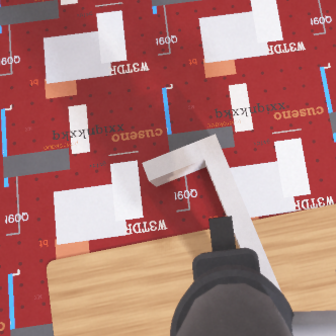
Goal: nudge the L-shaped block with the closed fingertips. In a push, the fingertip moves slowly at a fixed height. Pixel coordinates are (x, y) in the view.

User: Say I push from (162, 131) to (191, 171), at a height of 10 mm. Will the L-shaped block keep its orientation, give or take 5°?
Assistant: Yes
